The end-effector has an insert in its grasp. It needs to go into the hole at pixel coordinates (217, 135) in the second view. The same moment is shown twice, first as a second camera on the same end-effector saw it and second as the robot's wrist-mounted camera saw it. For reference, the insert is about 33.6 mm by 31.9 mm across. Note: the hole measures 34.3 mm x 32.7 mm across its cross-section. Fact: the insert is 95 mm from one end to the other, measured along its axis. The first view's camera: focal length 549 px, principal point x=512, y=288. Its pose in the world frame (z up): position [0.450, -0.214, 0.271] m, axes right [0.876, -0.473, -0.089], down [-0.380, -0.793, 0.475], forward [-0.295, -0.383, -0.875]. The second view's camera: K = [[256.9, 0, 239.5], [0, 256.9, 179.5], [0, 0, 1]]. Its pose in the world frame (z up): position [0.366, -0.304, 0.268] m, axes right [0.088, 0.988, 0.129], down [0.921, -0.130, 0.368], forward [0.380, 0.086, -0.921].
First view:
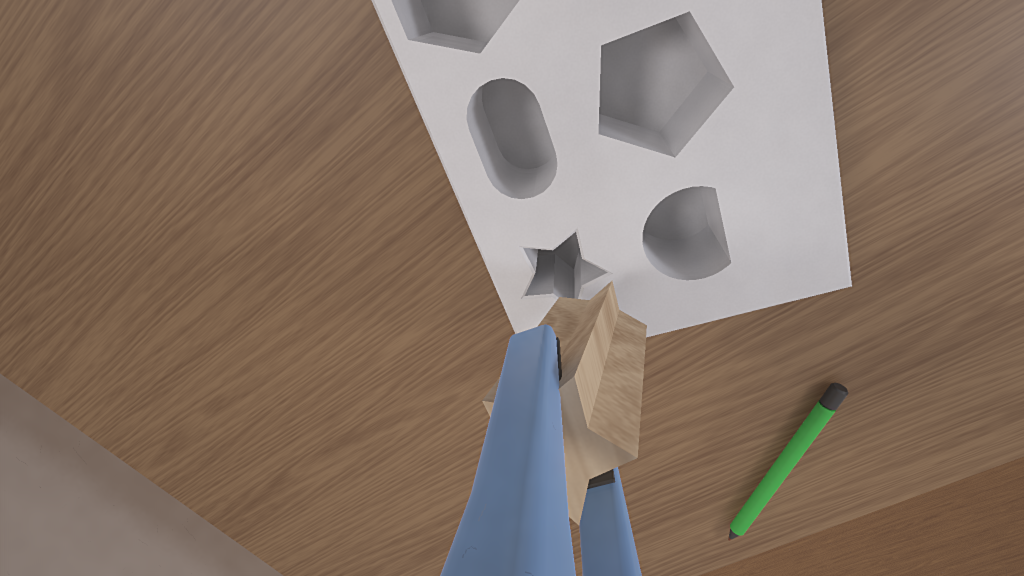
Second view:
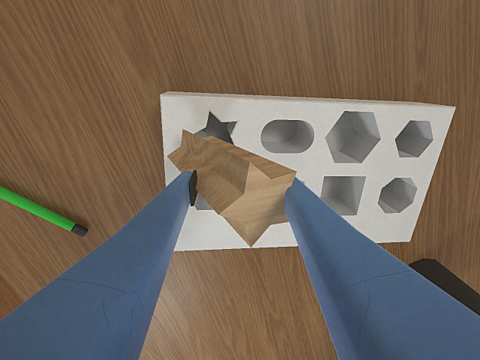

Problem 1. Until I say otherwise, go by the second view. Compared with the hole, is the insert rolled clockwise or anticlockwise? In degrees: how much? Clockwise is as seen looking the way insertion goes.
Anticlockwise, 3°

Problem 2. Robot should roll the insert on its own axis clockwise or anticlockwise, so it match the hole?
clockwise

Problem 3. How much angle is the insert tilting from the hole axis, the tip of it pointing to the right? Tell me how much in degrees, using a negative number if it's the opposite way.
-18

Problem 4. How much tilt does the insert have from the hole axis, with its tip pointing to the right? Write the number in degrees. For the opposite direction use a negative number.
-18

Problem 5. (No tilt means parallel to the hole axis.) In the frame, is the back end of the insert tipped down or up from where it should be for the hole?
up

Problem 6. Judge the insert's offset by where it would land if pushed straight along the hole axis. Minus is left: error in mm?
-17.4 mm

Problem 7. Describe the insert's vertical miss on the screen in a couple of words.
Too far down
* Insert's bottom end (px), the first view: x=598, y=324
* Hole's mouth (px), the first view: x=561, y=273
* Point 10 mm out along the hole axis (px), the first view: x=560, y=285
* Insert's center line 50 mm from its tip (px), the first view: x=580, y=372
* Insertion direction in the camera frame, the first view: [0.09, -0.48, 0.88]
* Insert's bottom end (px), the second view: x=193, y=152
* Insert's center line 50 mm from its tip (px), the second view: x=219, y=172
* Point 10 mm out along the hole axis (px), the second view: x=217, y=138
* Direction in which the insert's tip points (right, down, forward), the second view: [-0.43, -0.29, 0.86]
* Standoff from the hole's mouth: 15.4 mm
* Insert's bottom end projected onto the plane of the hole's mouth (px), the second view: x=193, y=147
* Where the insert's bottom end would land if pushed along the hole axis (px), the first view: x=596, y=303

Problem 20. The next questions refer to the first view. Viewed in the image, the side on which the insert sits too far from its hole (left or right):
Right

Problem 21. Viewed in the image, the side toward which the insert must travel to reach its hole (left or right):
Left

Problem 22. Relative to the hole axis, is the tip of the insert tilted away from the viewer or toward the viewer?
Away

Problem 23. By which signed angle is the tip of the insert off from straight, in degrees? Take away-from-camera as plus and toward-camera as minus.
+16°
